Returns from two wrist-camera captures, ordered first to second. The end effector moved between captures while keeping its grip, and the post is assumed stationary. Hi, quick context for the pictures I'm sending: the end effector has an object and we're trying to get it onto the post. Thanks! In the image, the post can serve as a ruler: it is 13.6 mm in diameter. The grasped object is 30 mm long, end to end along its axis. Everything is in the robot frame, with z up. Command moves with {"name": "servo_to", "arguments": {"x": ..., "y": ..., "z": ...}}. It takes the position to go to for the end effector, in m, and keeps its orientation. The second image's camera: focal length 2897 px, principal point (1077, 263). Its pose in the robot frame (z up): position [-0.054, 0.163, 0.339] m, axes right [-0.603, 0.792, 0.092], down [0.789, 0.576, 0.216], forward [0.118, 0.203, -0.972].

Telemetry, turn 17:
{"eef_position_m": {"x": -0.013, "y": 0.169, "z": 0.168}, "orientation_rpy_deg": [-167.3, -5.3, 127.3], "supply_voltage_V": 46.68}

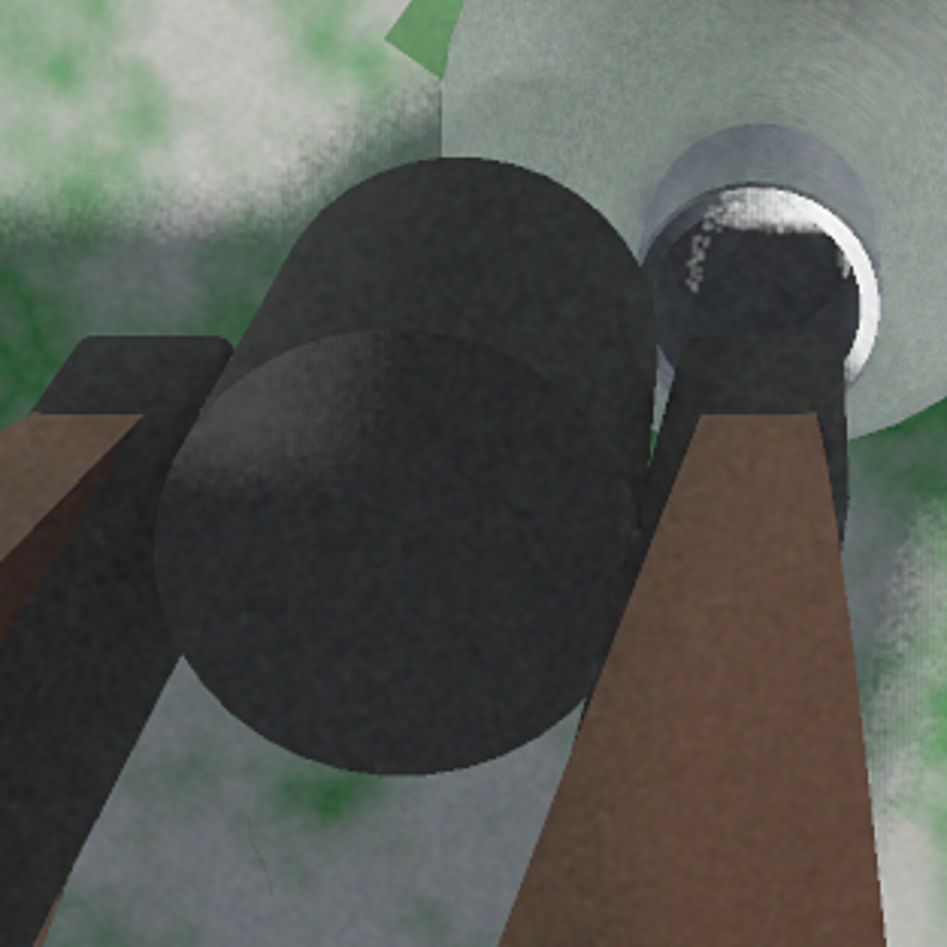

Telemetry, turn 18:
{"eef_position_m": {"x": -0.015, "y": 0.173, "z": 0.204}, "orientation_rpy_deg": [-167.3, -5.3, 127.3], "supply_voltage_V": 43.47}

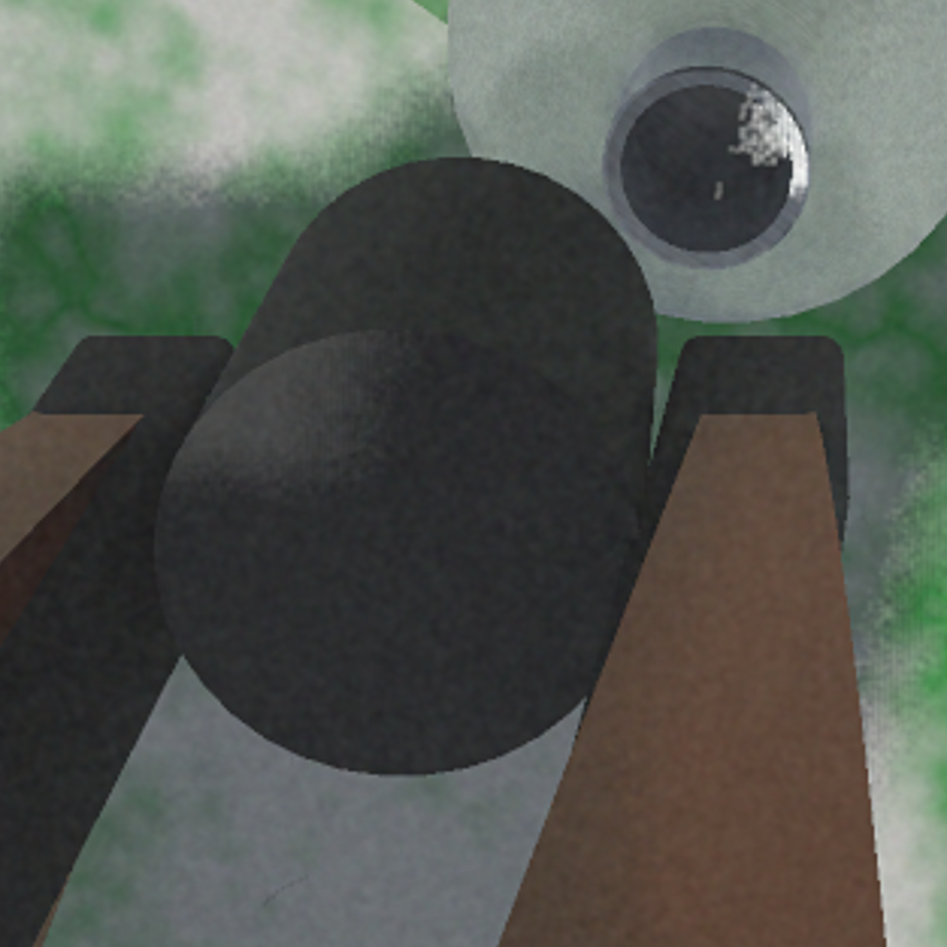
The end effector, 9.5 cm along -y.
{"name": "servo_to", "arguments": {"x": -0.015, "y": 0.078, "z": 0.204}}
